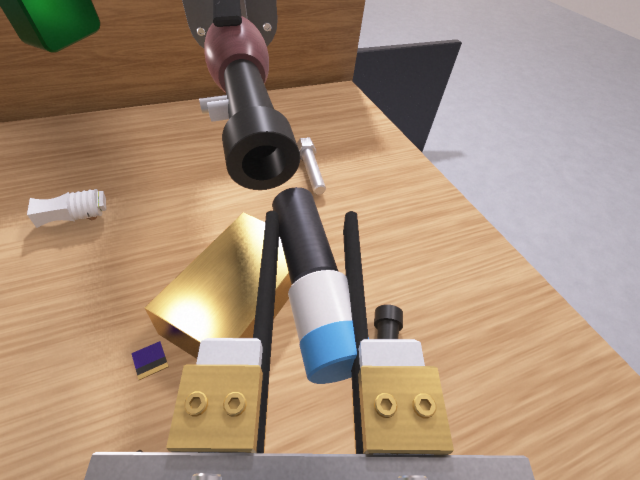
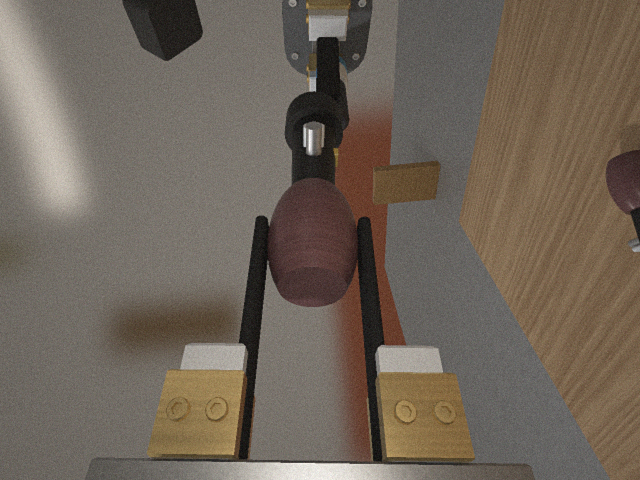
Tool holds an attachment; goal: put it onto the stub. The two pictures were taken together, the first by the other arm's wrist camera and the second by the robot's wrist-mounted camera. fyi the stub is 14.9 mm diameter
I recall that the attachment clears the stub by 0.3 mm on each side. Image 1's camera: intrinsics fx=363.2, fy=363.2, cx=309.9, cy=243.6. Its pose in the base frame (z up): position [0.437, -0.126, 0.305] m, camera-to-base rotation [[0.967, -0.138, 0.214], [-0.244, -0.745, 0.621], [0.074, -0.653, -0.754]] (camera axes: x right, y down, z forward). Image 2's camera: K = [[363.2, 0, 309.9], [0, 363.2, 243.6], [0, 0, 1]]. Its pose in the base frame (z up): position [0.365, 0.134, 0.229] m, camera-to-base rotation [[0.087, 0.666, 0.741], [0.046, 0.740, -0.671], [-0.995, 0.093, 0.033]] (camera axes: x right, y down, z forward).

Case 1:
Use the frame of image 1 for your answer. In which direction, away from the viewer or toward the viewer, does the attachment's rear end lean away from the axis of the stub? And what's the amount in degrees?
0.0°
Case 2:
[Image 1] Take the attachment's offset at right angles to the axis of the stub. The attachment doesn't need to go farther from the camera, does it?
Yes, it does.
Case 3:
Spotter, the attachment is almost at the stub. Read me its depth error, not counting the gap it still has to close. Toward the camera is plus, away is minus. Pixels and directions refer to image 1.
+11 mm
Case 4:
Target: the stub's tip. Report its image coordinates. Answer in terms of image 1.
(291, 198)
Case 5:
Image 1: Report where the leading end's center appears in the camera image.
(264, 163)
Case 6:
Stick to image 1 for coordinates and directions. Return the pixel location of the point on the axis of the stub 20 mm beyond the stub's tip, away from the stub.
(280, 162)
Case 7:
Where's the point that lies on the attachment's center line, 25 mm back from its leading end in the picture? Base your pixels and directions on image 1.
(253, 121)
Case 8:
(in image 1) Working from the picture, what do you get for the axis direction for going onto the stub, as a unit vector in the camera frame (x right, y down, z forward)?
[0.24, 0.78, -0.58]
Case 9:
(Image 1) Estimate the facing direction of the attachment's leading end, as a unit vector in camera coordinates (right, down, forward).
[0.24, 0.78, -0.58]
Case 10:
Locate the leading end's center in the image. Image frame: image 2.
(314, 117)
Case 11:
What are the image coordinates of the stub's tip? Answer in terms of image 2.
(334, 122)
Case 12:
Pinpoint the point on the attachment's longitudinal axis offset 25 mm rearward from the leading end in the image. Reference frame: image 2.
(313, 148)
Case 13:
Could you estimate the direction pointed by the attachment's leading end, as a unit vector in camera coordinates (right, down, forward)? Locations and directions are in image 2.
[0.01, -0.74, 0.67]
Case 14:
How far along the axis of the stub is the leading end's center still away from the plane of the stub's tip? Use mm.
9 mm
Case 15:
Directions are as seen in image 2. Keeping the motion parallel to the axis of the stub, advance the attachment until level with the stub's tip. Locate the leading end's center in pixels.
(314, 108)
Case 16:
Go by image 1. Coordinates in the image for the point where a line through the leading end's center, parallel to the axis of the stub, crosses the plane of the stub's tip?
(268, 181)
